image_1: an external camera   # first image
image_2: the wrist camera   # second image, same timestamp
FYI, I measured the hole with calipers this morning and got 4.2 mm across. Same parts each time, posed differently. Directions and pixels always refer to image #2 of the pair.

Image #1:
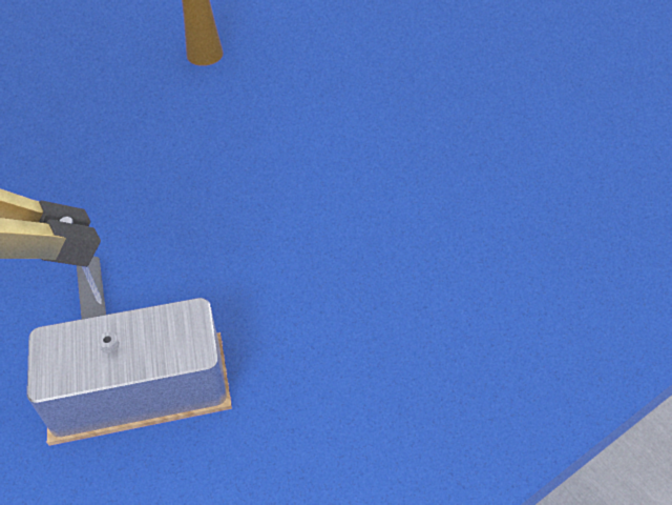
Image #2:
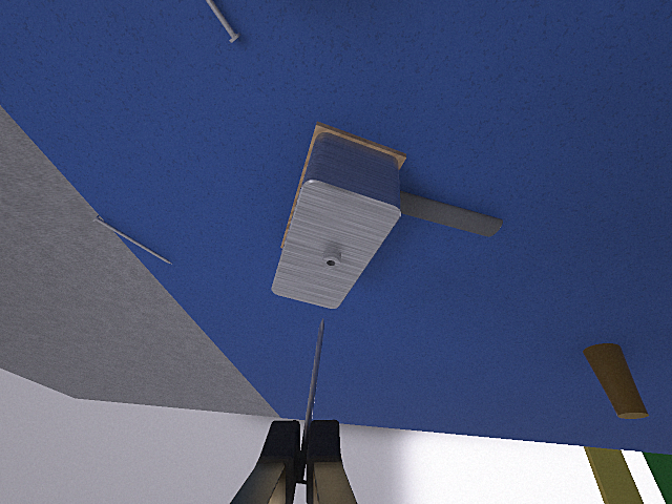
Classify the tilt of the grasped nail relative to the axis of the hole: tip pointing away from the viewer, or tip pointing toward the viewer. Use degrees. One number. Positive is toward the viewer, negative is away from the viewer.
0
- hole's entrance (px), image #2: (331, 263)
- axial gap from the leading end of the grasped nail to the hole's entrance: 27.7 mm

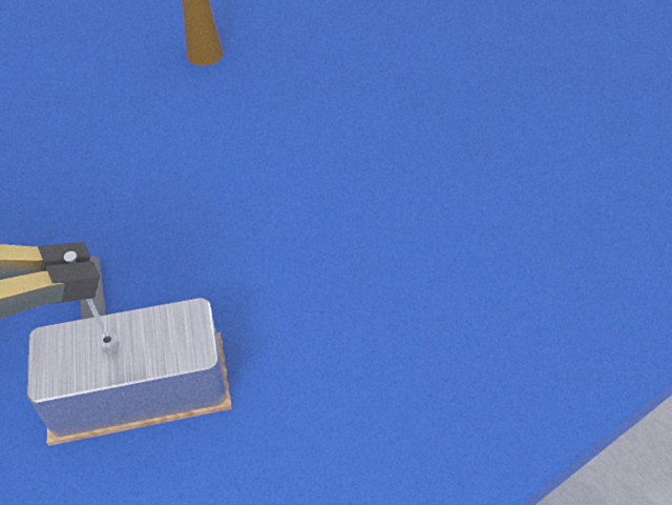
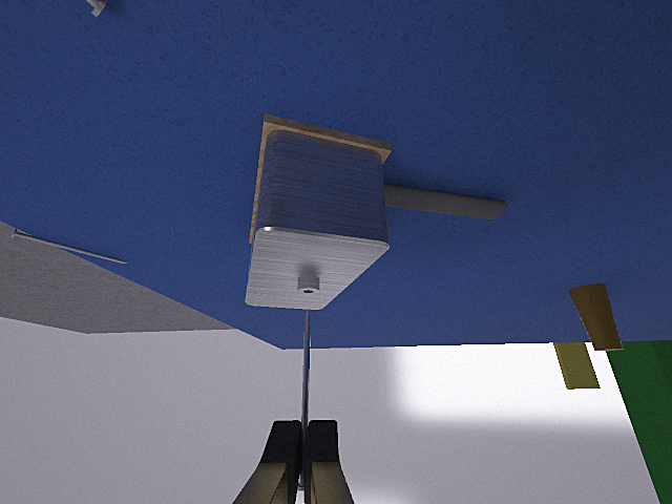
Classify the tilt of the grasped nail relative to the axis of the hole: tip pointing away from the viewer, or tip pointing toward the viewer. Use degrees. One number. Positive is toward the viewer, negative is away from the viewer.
0
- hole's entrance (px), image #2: (308, 291)
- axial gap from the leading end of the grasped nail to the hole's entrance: 7.6 mm

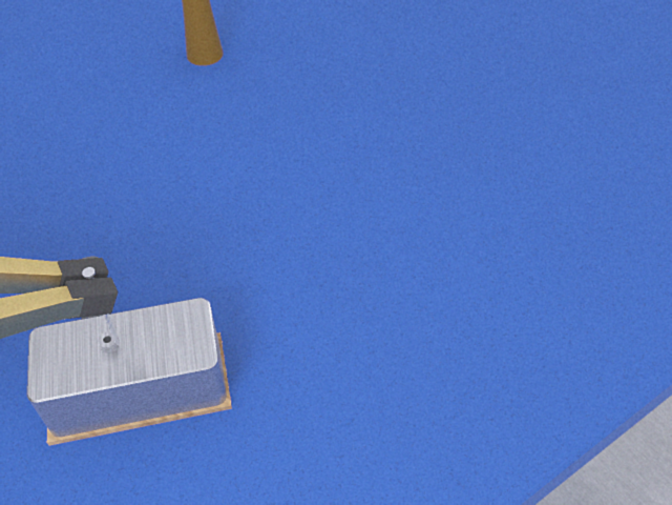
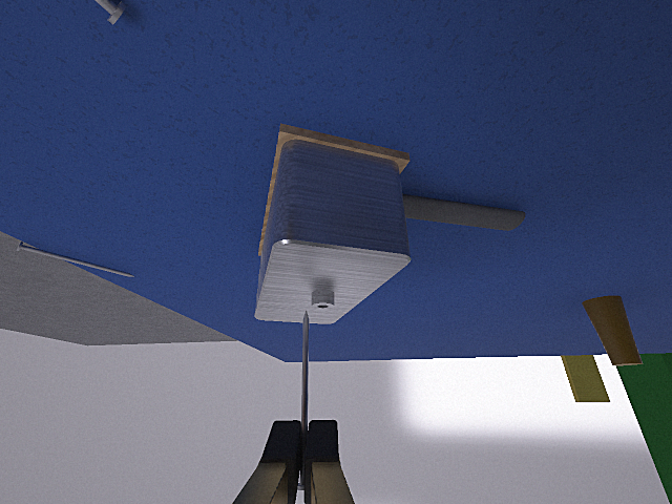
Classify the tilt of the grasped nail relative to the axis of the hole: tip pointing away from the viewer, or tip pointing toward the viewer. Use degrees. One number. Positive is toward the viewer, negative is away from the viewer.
0
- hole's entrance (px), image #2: (322, 306)
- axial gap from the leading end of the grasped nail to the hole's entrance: 0.5 mm

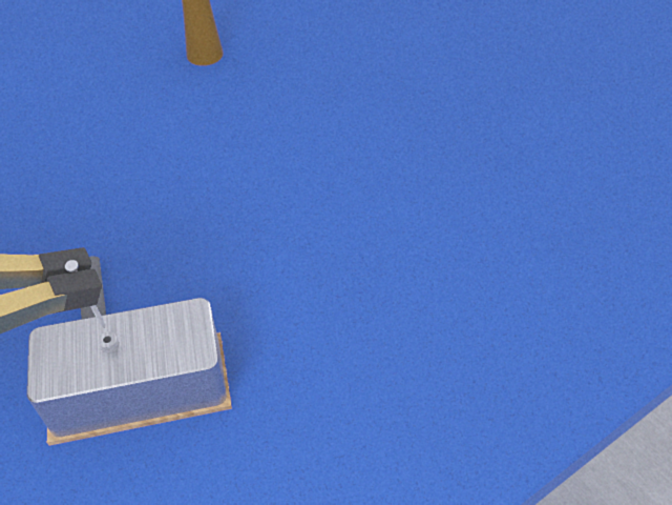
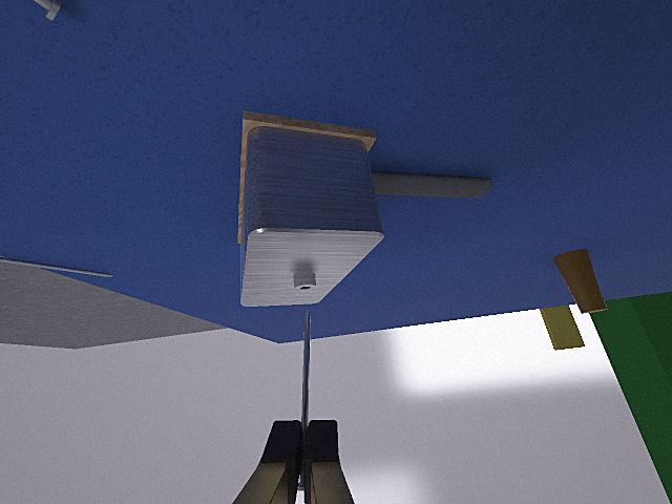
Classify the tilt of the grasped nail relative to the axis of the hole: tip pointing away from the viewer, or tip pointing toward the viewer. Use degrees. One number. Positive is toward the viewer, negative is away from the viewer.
-2
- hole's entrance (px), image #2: (305, 287)
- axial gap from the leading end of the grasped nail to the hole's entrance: 8.8 mm

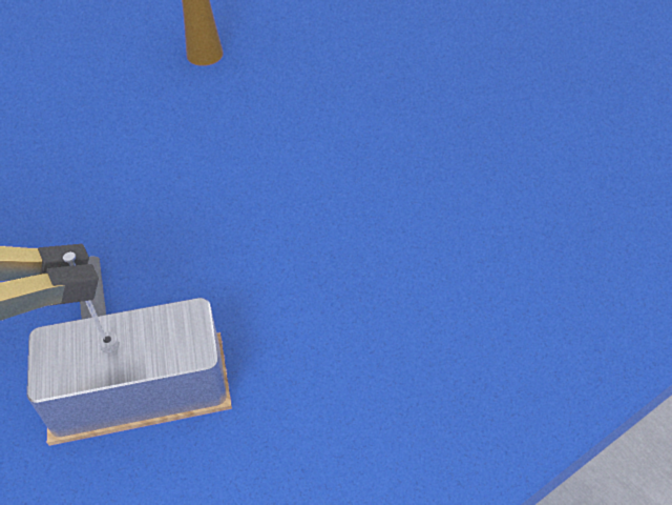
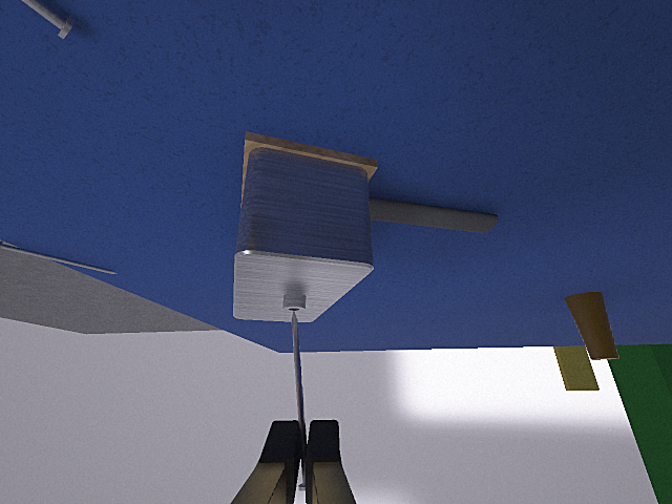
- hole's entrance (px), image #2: (294, 309)
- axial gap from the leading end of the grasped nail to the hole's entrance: 0.9 mm
